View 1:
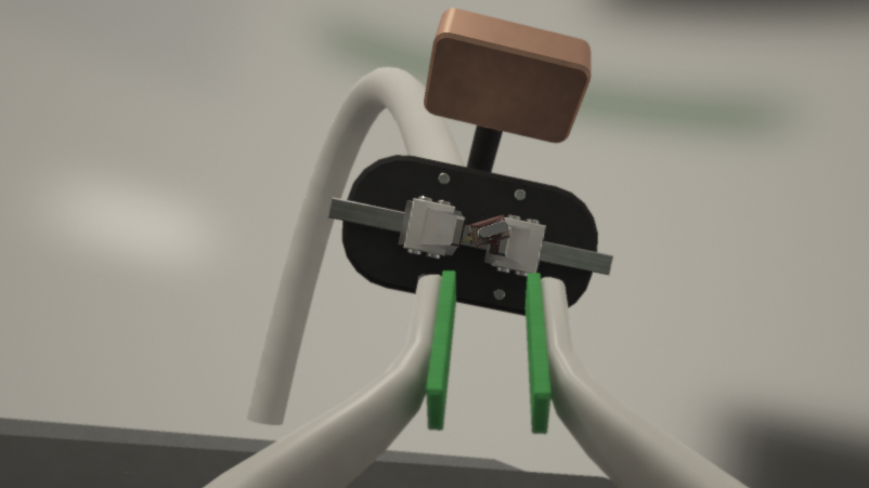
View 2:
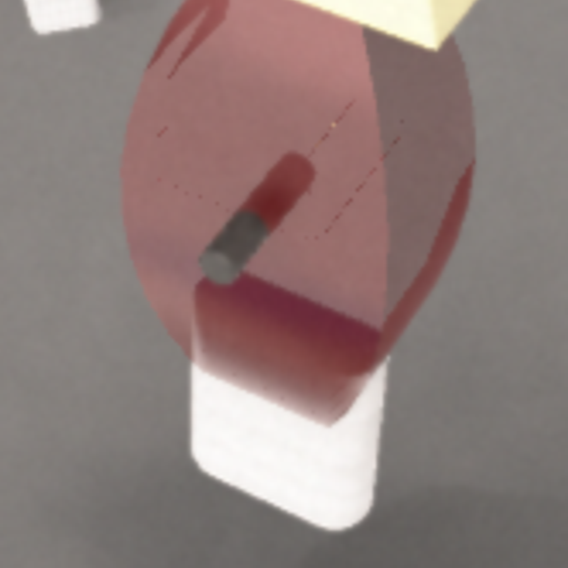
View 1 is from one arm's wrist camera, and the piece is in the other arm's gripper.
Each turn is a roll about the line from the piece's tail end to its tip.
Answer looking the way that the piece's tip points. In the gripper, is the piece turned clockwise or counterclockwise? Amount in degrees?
29 degrees clockwise
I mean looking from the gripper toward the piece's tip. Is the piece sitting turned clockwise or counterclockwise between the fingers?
clockwise
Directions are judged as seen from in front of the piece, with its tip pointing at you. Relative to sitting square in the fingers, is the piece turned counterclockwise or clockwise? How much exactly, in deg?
29 degrees counterclockwise
